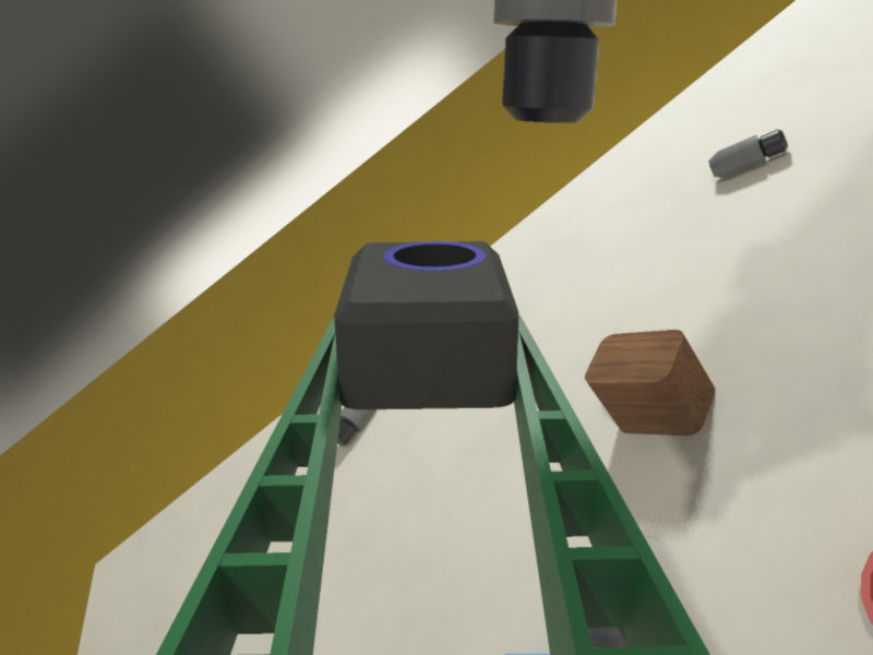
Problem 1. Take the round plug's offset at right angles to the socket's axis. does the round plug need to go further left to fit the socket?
yes
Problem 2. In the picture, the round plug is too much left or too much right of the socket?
Too much right
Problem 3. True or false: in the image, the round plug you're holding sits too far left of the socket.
False
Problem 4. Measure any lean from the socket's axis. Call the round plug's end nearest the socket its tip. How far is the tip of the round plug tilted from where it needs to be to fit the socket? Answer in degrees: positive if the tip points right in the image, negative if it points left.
-2°
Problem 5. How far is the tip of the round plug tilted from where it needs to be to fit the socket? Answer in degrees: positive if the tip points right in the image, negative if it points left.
-2°
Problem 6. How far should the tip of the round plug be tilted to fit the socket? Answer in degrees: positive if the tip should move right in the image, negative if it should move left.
+2°
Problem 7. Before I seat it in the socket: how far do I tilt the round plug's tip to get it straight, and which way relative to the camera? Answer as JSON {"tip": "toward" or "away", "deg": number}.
{"tip": "away", "deg": 3}
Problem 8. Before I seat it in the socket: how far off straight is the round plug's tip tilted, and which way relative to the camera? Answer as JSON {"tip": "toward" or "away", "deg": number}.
{"tip": "toward", "deg": 3}
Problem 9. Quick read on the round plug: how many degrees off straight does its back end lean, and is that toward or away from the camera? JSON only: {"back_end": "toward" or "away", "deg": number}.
{"back_end": "away", "deg": 3}
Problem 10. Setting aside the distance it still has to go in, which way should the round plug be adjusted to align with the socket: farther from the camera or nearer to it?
Farther
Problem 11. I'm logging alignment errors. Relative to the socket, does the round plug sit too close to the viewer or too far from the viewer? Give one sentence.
It sits too close to the viewer.
